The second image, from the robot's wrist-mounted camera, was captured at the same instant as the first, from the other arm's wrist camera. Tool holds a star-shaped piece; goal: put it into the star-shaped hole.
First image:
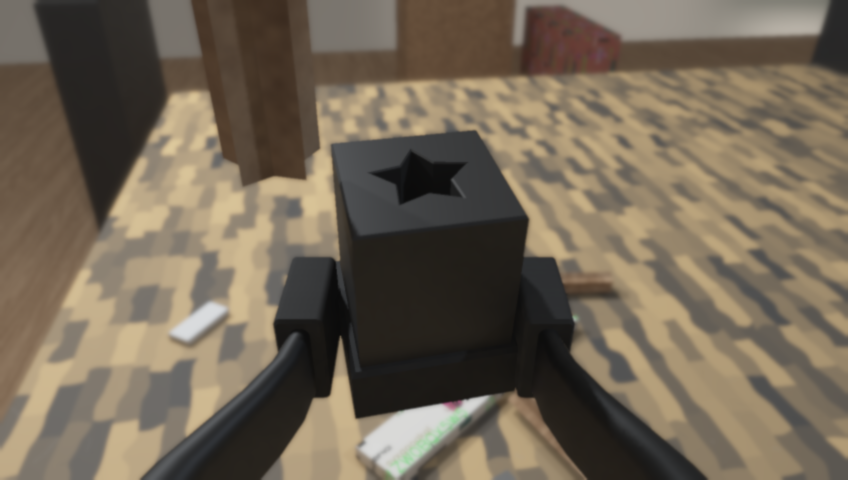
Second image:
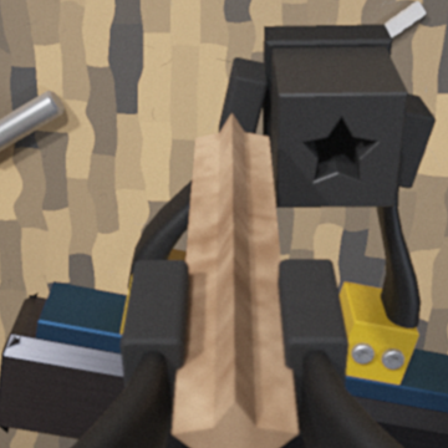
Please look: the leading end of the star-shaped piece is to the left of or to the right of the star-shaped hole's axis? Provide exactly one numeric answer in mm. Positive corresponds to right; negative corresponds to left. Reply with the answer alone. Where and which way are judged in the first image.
-21.7
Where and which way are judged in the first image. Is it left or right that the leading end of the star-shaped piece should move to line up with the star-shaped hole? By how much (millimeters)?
21.7 mm right
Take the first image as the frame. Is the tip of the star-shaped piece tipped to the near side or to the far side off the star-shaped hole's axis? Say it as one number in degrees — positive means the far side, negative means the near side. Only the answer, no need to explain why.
0
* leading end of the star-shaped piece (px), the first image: [273, 161]
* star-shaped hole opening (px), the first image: [422, 176]
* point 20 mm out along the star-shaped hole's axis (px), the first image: [425, 47]
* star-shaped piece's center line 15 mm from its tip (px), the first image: [258, 62]
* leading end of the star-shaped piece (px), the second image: [232, 148]
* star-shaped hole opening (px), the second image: [339, 153]
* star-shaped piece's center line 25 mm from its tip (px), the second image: [232, 214]
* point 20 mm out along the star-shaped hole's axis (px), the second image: [352, 204]
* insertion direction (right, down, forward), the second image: [0.01, -0.53, 0.85]
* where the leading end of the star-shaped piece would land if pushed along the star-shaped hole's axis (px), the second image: [232, 140]
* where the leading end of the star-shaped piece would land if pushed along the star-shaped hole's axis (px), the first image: [275, 180]
